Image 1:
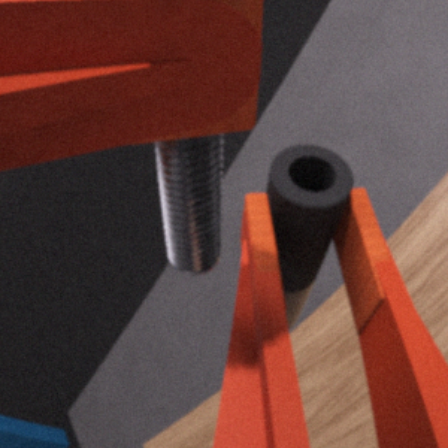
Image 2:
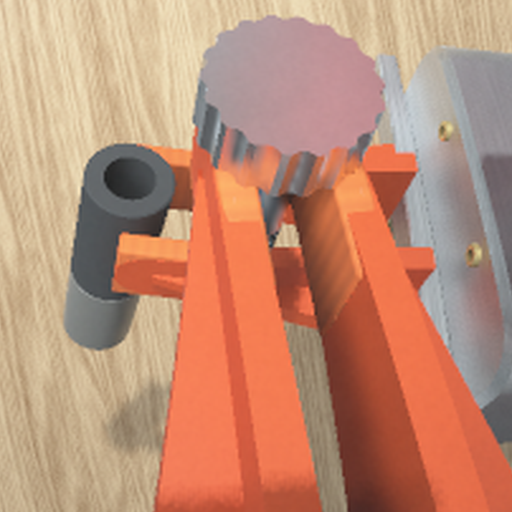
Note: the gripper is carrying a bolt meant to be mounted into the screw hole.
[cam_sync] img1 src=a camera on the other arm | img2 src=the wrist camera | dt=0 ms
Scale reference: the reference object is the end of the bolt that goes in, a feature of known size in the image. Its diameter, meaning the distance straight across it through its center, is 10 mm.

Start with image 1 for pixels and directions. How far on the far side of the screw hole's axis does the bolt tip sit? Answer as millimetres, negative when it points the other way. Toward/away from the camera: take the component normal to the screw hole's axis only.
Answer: -26
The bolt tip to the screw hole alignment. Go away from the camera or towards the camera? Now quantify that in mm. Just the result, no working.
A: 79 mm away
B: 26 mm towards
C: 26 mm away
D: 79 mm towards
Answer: C
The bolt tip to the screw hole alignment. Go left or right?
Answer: Right
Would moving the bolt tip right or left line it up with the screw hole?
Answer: Right
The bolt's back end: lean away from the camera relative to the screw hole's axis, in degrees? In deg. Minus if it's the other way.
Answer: +4
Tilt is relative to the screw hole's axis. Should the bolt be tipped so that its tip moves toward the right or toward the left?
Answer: Its tip should move toward the left.
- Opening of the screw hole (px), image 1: (312, 173)
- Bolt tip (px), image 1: (194, 255)
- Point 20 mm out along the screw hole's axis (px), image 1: (329, 104)
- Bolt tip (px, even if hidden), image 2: (223, 301)
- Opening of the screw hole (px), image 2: (130, 178)
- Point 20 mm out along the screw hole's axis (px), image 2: (143, 118)
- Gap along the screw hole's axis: 1 mm
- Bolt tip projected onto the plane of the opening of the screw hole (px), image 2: (222, 302)
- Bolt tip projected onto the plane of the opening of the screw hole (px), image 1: (194, 256)
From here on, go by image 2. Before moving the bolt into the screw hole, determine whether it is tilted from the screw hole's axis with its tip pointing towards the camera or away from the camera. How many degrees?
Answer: 2° away
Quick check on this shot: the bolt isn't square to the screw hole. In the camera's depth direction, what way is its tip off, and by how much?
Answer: Away from the camera, 2°
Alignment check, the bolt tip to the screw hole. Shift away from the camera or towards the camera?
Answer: Away
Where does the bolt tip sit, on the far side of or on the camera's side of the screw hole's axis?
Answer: Camera's side
